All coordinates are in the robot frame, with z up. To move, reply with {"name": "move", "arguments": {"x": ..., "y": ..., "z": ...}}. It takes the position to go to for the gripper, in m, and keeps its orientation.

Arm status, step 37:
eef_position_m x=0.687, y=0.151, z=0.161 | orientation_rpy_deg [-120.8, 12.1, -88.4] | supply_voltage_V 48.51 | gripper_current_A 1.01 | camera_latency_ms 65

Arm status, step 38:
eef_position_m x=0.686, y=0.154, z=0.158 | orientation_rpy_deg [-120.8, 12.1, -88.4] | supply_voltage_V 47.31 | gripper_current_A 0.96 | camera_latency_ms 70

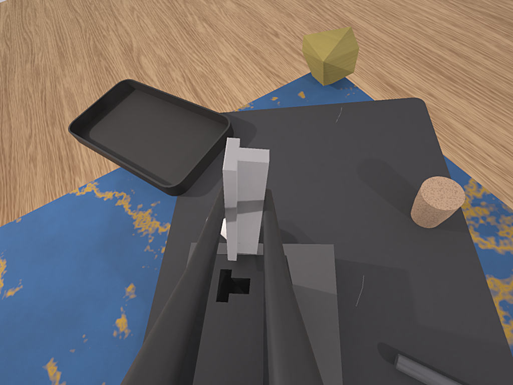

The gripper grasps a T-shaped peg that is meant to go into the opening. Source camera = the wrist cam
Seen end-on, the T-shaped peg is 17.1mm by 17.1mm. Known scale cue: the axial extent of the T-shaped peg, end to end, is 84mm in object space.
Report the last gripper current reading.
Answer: 0.96 A
